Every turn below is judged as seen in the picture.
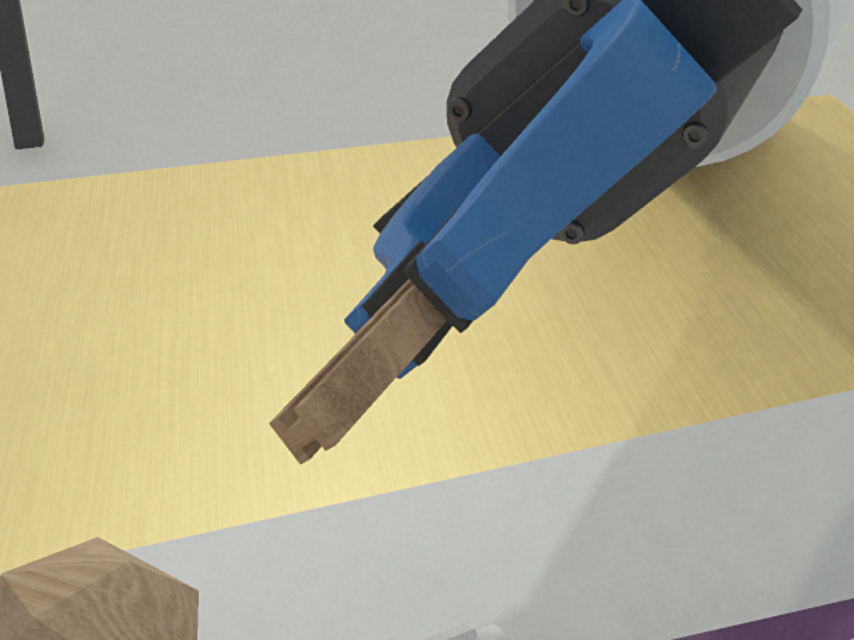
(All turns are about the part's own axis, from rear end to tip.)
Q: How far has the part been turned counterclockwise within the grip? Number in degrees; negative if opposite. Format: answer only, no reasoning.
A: -7
